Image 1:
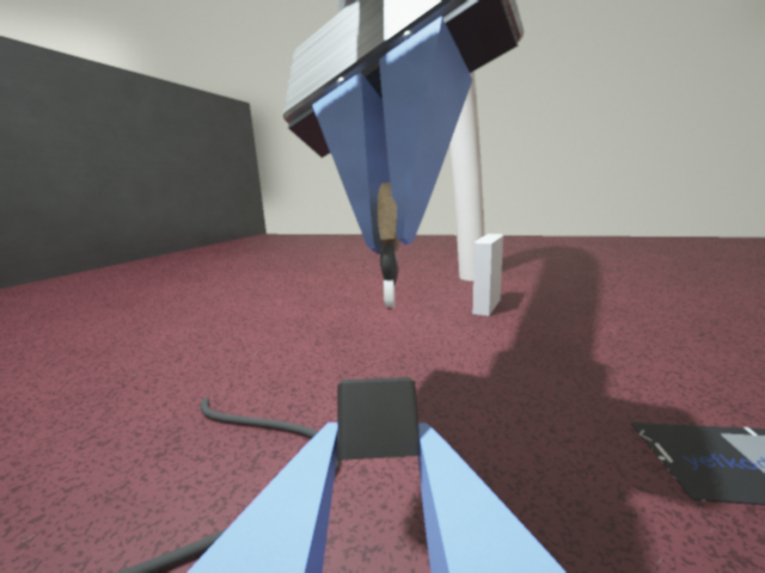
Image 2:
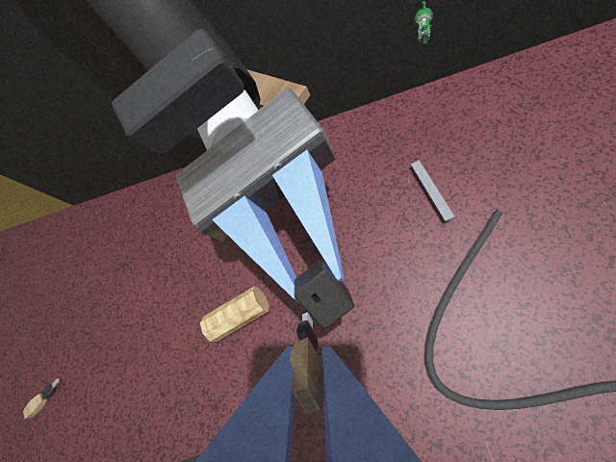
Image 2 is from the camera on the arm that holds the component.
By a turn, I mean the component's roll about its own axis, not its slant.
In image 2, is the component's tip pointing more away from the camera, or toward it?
Away
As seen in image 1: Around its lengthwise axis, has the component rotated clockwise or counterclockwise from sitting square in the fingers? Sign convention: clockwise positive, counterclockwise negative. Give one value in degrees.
26
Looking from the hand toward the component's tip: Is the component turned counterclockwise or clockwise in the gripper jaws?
Counterclockwise
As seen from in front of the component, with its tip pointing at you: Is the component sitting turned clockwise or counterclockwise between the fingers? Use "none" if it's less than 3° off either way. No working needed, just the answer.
Clockwise
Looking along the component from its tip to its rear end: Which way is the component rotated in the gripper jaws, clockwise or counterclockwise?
Clockwise
